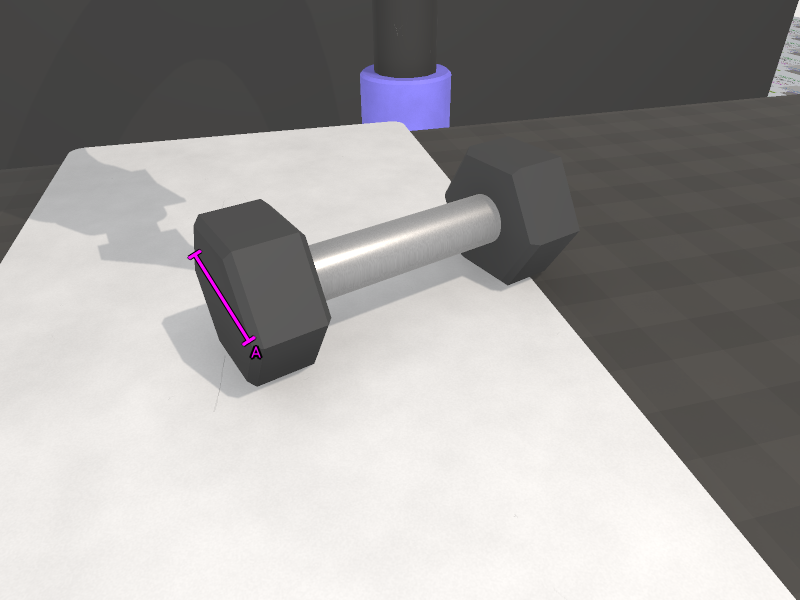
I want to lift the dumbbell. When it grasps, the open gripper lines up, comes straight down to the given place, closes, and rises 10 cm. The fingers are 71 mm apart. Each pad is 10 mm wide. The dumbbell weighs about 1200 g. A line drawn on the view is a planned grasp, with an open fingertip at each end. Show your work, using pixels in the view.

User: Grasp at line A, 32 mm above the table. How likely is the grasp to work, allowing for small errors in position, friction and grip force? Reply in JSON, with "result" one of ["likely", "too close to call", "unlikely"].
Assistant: Open fingertips: [194, 254] and [248, 340]
Way in: a finger hits the dumbbell at [256, 326].
Answer: {"result": "unlikely"}
